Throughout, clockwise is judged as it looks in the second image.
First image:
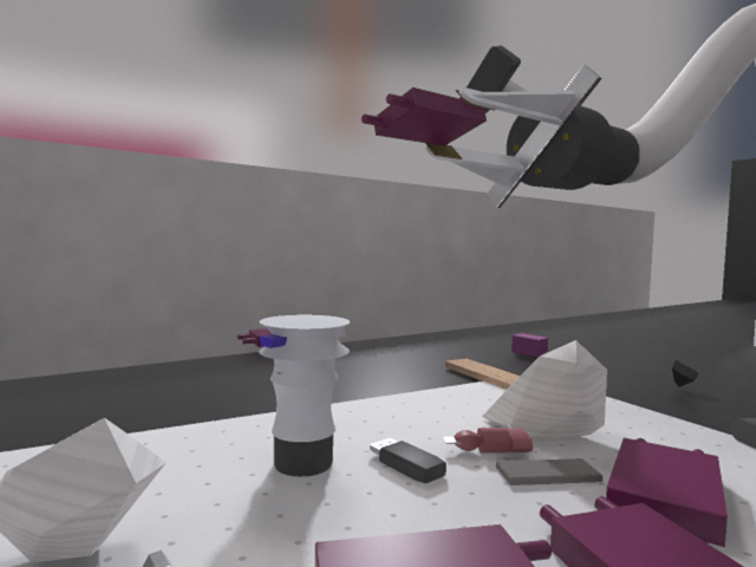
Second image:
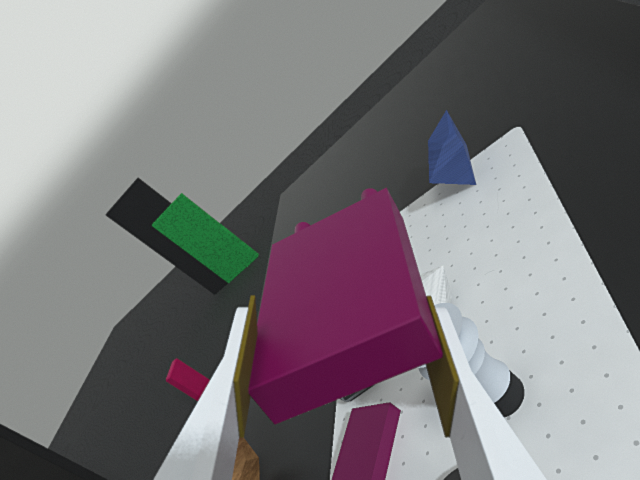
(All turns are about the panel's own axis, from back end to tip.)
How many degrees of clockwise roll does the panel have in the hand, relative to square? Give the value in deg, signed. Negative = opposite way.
-29
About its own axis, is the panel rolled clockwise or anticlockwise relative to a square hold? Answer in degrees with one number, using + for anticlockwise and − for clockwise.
+29
